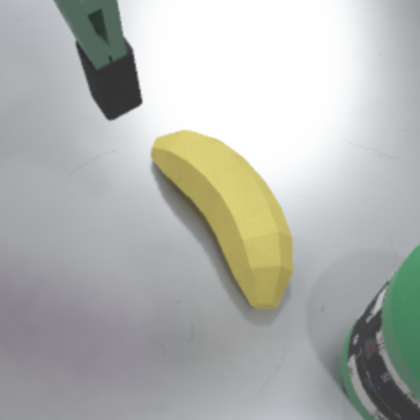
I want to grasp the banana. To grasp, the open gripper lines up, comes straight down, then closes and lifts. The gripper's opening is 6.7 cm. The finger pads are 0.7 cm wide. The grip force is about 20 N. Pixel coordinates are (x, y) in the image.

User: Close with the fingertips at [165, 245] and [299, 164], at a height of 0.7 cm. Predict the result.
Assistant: It's held firmly, and lifts cleanly.
